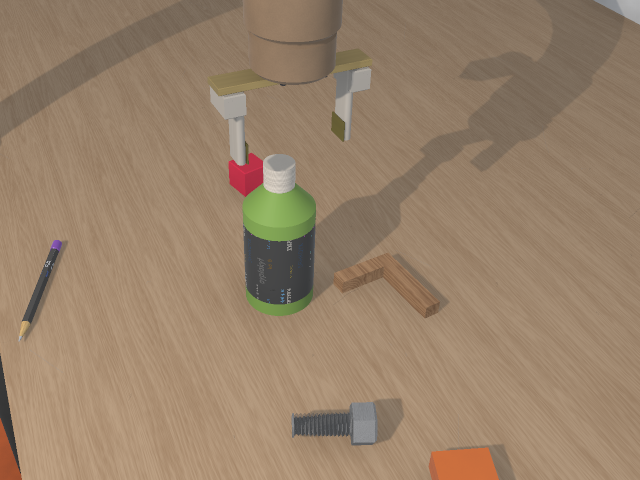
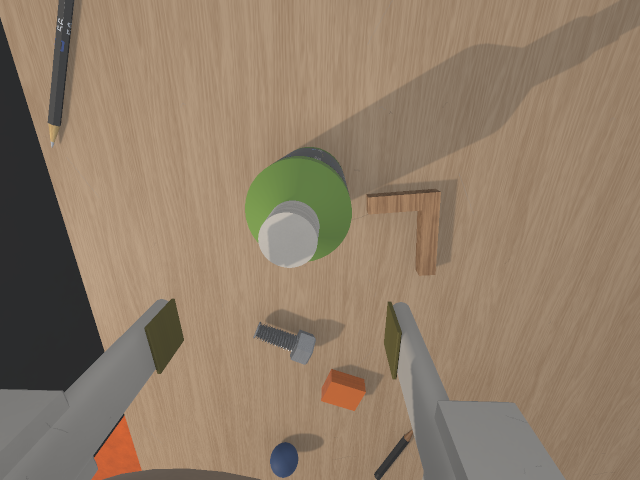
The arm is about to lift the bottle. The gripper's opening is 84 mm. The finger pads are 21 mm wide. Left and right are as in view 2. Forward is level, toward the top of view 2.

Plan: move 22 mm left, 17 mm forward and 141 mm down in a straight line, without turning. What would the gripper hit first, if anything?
The bottle
